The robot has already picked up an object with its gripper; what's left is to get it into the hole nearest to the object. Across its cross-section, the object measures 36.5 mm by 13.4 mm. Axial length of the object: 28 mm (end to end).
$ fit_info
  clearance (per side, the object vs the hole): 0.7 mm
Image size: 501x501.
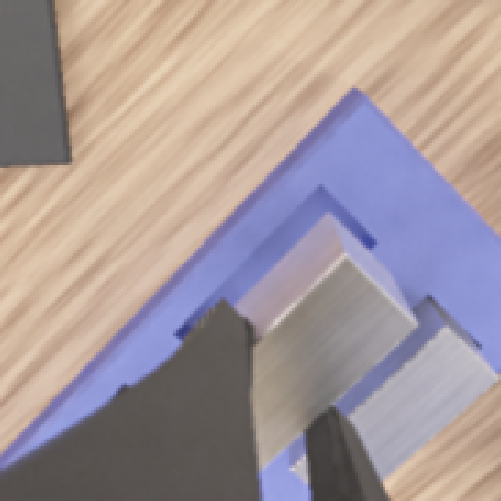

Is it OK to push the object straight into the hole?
Yes. It's lined up and straight, so push it straight in.
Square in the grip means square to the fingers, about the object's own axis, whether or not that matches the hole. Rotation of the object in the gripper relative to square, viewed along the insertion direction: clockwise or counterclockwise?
Counterclockwise
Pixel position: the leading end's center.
[275, 322]
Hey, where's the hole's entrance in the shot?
[273, 289]
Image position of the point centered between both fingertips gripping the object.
[278, 369]
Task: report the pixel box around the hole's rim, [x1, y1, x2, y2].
[172, 183, 378, 386]
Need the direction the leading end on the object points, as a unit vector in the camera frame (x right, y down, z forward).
[-0.01, -0.36, 0.93]
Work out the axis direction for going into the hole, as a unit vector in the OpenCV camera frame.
[-0.01, -0.37, 0.93]
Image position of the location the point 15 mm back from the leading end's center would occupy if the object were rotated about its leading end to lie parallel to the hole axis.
[278, 353]
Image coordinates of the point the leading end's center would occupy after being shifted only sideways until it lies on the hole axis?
[276, 322]
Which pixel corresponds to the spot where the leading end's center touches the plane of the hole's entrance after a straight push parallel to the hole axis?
[273, 288]
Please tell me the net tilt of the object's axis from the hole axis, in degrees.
0.1
